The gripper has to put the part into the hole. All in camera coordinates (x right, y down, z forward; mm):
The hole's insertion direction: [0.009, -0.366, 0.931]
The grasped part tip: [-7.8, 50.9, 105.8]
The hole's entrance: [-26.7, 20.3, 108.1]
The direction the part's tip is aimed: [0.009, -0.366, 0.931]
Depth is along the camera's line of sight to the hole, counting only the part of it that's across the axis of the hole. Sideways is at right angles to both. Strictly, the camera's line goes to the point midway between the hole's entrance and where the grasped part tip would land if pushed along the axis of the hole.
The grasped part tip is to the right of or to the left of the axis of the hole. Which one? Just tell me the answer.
right
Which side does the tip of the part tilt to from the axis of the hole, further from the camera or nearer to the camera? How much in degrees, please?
0°
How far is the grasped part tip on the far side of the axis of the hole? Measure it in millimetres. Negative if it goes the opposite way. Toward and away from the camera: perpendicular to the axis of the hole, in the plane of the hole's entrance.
22.2
